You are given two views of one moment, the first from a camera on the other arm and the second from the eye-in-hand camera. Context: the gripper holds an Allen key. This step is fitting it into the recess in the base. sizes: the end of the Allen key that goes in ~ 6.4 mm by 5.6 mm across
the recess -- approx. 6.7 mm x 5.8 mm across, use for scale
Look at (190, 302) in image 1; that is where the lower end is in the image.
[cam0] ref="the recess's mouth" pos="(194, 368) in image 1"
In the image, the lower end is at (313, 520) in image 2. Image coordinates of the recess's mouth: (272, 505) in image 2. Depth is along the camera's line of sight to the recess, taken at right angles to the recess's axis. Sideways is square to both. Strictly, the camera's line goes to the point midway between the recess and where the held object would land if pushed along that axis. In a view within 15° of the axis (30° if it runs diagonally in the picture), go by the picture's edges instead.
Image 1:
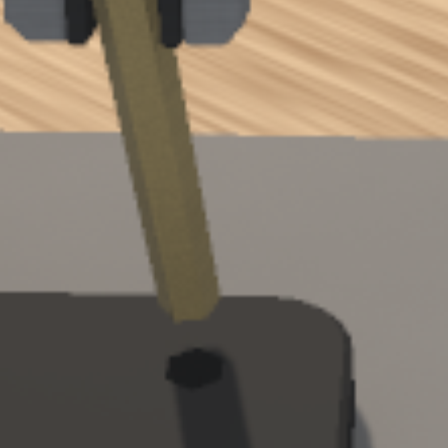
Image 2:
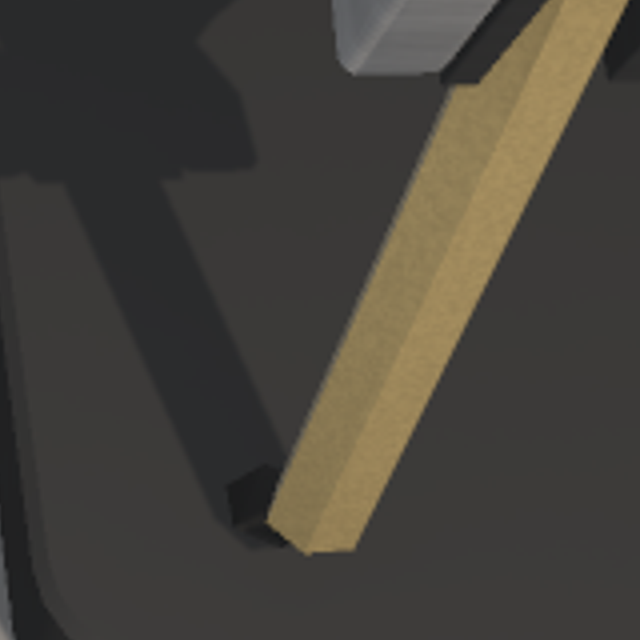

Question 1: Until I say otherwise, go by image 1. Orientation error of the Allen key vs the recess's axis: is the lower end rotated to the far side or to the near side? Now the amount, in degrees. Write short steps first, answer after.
Lower end at (190, 302)
30 mm back along its center line: (146, 87)
If it were straight, that would be at (164, 62)
The difference has a component of 21.0 px to the near side
At about 6.1 px/mm, that's 21.0 / 6.1 = 3.4 mm
Its tail end leans asin(3.4 / 30) = 7° that way, so its lower end points to the far side
Answer: Far side, 7 degrees
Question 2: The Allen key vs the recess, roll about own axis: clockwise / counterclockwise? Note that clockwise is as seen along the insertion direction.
Clockwise
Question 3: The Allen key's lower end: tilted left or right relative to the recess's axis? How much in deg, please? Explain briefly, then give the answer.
Lower end at (190, 302)
30 mm back along its center line: (146, 87)
If it were straight, that would be at (164, 62)
The difference has a component of 20.2 px left
At about 10.88 px/mm, that's 20.2 / 10.88 = 1.9 mm
Its tail end leans asin(1.9 / 30) = 4° that way, so its lower end points right
Answer: Right, 4 degrees
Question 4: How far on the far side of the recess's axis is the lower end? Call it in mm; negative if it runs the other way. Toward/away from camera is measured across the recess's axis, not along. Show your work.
Image 1: lower end at (190, 302), recess at (194, 368)
Image 2: lower end at (313, 520), recess at (272, 505)
Let g be the gap along the axis, d the offset away from image 1's camera, and s the offset to the right in image 1
s ≈ 0.3 mm
In image 1 it looks 6.9 mm out along the axis: 0.74 g + 0.68 d = 6.9
In image 2 it looks 0.1 mm out along the axis: 0.58 g - 0.62 d - 0.53 s = 0.1
Solving: g = 5.2 mm, d = 4.5 mm
Answer: 4.5
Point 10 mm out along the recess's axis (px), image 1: (186, 296)
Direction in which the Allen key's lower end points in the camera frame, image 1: [0.02, 0.63, 0.77]
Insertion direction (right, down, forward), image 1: [-0.02, 0.72, 0.69]
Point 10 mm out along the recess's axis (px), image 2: (314, 420)
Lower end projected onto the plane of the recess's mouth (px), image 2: (291, 562)
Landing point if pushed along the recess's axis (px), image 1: (194, 340)
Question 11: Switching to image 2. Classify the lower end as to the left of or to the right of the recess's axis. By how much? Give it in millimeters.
Right, 2.7 mm
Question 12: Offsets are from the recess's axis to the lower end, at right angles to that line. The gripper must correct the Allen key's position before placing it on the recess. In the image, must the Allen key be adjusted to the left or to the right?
To the left
